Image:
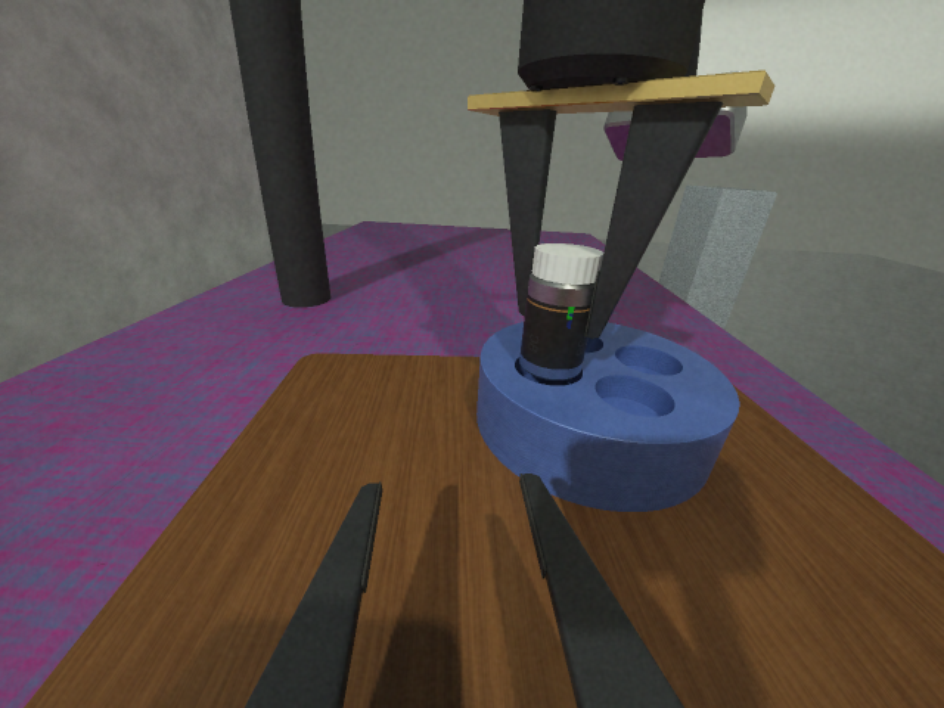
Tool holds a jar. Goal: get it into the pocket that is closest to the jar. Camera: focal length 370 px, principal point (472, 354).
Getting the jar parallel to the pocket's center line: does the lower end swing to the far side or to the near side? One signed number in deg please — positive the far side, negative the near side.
0
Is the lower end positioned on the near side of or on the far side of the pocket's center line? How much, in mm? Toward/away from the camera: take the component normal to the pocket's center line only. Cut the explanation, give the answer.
Far side, 1.1 mm
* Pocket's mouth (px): (548, 367)
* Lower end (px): (549, 366)
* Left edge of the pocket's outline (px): (514, 362)
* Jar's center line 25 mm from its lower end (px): (556, 324)
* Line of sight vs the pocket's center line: 62°
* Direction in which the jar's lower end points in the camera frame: [-0.05, 0.89, 0.46]
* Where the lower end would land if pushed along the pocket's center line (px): (549, 366)
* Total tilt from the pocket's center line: 0°
